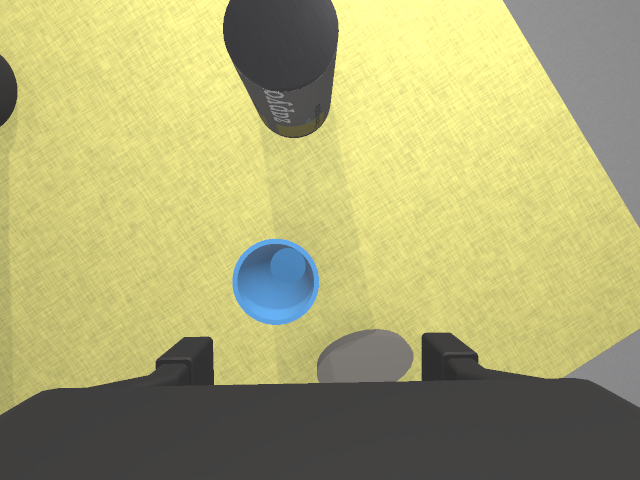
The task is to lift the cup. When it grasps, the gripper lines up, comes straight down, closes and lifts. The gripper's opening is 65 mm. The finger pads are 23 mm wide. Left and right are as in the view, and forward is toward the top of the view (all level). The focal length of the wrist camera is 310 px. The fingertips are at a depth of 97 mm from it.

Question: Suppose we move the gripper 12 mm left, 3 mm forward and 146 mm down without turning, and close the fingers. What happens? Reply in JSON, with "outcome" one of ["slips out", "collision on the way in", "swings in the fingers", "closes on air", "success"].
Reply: {"outcome": "collision on the way in"}

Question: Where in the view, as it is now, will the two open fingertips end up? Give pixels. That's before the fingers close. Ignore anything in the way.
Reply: (259, 283) and (342, 282)

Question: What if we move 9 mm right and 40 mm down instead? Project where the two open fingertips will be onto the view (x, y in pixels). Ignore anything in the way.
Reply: (265, 333) and (411, 330)

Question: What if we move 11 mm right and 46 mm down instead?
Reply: (270, 328) and (410, 326)
